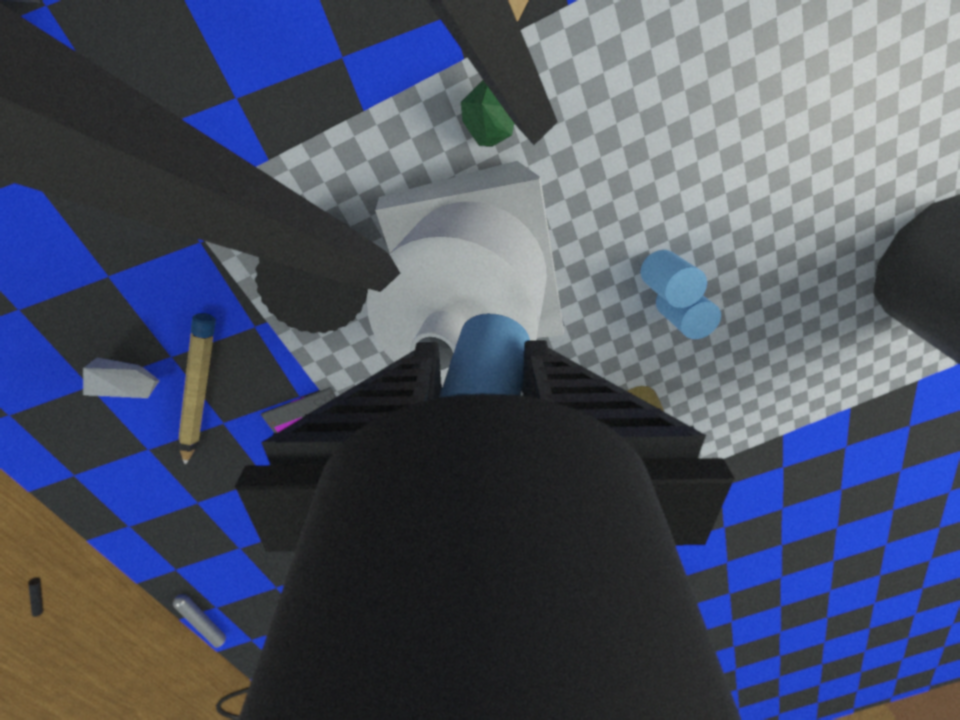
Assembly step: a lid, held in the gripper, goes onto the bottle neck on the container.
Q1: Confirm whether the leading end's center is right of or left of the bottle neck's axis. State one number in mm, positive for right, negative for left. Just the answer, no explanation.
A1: +16.0

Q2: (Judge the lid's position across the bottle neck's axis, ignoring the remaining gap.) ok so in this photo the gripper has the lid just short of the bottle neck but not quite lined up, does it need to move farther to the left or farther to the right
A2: farther to the left

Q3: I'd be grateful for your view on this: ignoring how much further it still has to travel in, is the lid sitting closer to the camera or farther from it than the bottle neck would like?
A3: closer

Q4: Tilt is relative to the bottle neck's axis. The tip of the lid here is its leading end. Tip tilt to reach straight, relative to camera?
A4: 13° away from the camera.

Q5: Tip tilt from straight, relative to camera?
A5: 13° toward the camera.
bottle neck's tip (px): (433, 353)
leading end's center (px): (495, 338)
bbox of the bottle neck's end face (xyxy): [410, 332, 457, 374]
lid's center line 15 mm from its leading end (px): (485, 376)
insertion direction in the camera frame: [0.19, -0.54, 0.82]
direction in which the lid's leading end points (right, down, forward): [0.20, -0.72, 0.66]
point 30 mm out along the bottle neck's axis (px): (404, 413)
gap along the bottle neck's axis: 5.0 mm
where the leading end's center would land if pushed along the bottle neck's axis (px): (497, 330)
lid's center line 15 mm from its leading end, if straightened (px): (486, 367)
